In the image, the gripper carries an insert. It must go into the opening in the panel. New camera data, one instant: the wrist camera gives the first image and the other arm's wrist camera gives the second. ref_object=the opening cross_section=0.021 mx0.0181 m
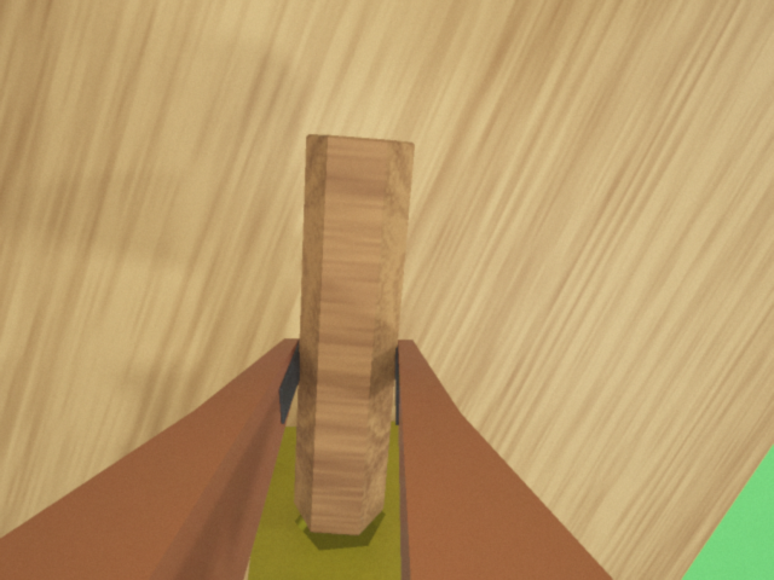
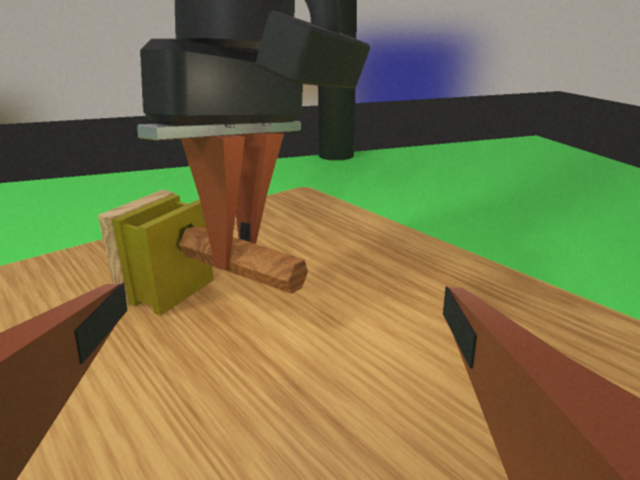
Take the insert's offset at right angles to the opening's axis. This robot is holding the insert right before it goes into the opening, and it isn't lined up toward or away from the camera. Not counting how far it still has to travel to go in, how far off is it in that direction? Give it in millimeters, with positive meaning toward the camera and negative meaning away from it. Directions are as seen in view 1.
-1 mm
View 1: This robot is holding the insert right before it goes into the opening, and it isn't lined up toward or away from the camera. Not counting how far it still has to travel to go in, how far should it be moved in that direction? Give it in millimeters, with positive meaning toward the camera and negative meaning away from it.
+1 mm
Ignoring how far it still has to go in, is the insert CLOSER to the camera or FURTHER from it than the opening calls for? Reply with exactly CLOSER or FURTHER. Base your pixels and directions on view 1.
FURTHER
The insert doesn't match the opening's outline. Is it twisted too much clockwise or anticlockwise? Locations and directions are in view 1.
clockwise
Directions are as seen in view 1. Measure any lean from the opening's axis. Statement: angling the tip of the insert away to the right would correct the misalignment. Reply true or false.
true
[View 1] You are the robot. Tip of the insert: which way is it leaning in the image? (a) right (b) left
b
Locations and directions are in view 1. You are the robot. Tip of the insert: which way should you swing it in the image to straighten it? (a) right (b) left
a
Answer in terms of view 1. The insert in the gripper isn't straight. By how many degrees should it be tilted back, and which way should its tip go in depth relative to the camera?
1.6°, tip away from the camera
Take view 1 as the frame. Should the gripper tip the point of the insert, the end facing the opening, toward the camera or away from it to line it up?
Away from it
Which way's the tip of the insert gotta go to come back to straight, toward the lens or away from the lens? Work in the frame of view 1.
Away
